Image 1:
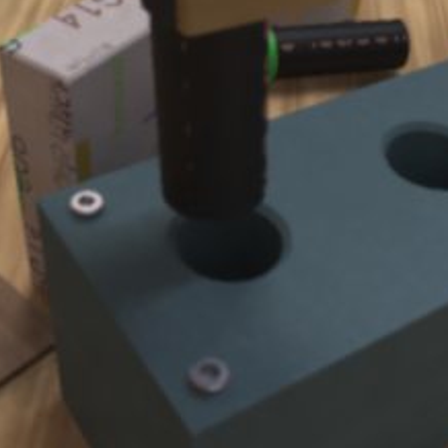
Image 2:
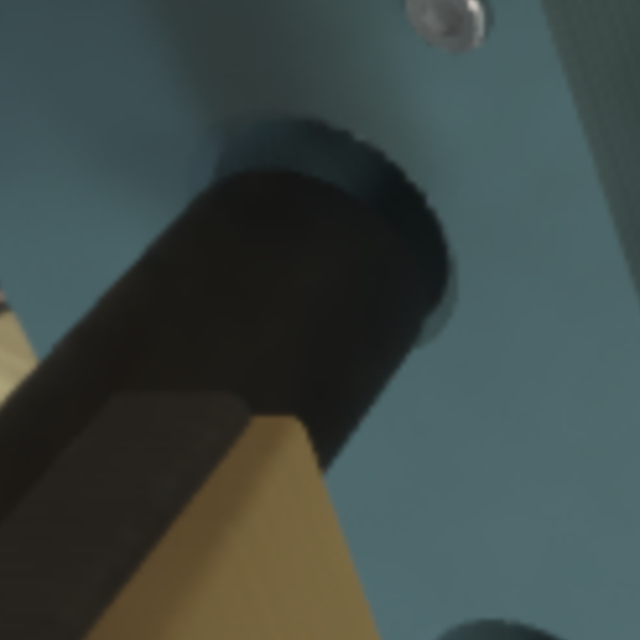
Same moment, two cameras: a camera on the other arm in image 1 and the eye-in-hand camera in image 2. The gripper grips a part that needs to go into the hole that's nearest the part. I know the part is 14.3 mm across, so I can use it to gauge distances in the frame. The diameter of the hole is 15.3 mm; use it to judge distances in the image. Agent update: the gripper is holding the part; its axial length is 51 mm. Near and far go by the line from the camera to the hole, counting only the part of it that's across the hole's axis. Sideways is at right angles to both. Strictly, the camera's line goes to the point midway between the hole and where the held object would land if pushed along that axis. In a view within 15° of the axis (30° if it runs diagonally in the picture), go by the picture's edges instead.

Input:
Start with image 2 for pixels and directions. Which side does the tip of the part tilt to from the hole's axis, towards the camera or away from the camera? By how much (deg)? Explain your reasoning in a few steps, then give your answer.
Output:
Tip at x=307, y=274
10 mm back along its center line: x=236, y=360
If it were straight, that would be at x=216, y=361
The difference has a component of 13.1 px towards the camera
At about 12.49 px/mm, that's 13.1 / 12.49 = 1.0 mm
Its tail end leans asin(1.0 / 10) = 6° that way, so its tip points away from the camera
So: away, 6°
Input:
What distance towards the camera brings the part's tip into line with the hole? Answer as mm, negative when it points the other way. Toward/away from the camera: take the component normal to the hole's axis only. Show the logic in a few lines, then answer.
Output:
Image 2: tip at x=307, y=274, hole at x=322, y=238
Image 1: tip at x=214, y=191, hole at x=230, y=236
Let g be the gap along the axis, d the offset away from image 2's camera, and s the offset downward in image 2
s ≈ 0.9 mm
In image 2 it looks 2.2 mm out along the axis: 0.69 g + 0.73 d = 2.2
In image 1 it looks 6.0 mm out along the axis: 0.71 g - 0.24 d + 0.66 s = 6.0
Solving: g = 6.5 mm, d = -3.2 mm
So: -3.2
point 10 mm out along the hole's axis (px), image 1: x=234, y=182
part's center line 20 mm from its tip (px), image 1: x=210, y=58
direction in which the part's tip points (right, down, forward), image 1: [-0.01, 0.80, 0.60]
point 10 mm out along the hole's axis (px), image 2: x=236, y=319
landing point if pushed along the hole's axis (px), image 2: x=360, y=222
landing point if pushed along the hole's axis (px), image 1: x=212, y=225
